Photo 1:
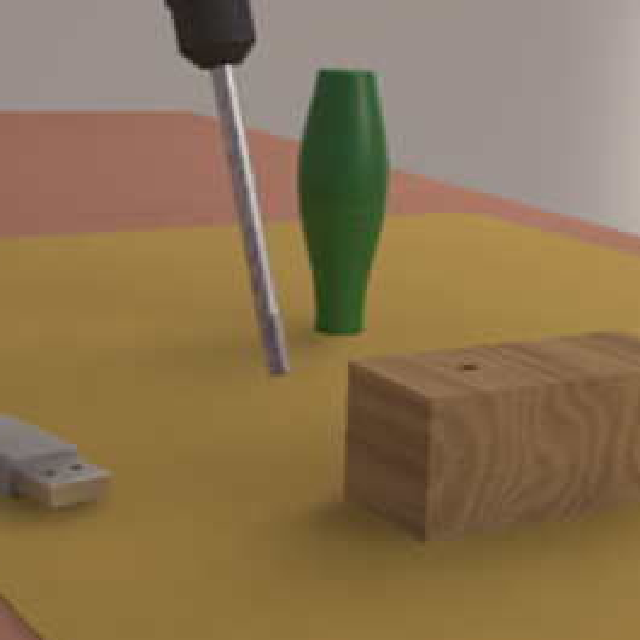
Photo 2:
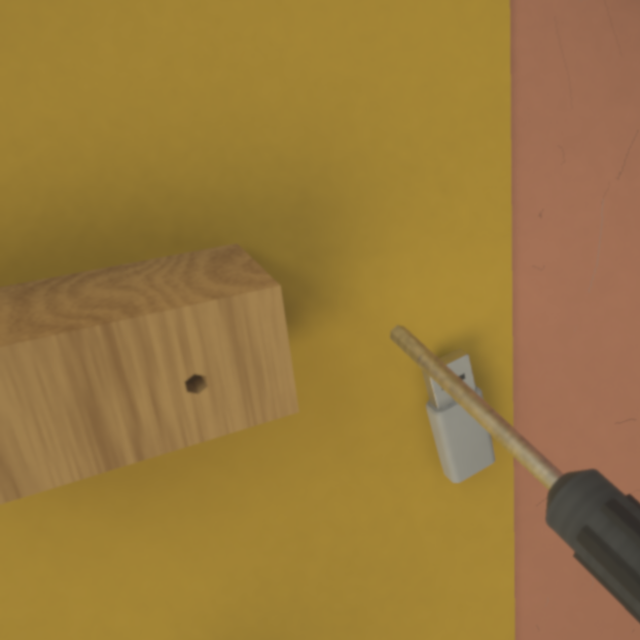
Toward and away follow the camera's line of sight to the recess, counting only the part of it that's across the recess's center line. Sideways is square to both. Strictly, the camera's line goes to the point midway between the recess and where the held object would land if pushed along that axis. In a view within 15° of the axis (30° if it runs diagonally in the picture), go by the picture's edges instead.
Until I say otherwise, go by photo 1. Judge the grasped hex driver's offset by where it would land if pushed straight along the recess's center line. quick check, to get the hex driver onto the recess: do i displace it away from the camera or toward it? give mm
away from the camera, 21.4 mm
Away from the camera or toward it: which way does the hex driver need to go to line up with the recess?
away
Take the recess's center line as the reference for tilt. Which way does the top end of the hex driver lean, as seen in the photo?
Left
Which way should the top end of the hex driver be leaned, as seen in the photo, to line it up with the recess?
Right
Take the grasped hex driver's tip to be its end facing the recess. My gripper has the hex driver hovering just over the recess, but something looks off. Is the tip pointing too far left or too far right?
Too far right.
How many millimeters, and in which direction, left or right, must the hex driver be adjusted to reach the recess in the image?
32.0 mm, right
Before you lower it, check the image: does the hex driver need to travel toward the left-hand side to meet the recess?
No
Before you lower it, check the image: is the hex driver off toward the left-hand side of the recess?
Yes
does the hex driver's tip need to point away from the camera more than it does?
yes
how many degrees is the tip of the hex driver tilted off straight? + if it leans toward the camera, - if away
+7°
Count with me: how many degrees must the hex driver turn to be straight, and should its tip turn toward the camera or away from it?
7 degrees, away from the camera.
